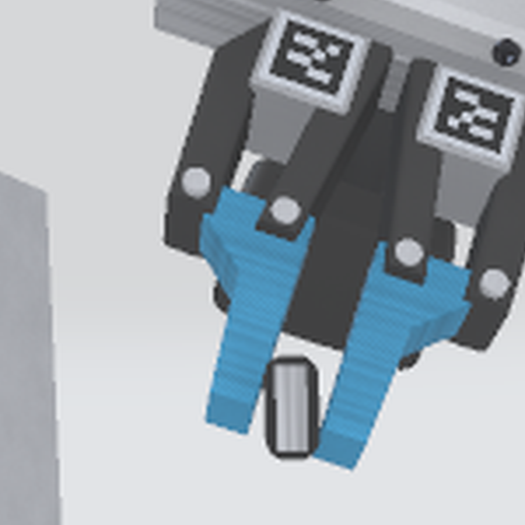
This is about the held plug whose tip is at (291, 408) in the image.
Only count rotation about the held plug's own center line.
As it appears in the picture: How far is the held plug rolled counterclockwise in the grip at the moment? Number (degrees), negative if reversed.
19.5

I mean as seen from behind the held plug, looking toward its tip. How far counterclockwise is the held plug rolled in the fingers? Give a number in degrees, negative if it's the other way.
-19.5

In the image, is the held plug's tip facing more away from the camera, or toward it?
toward
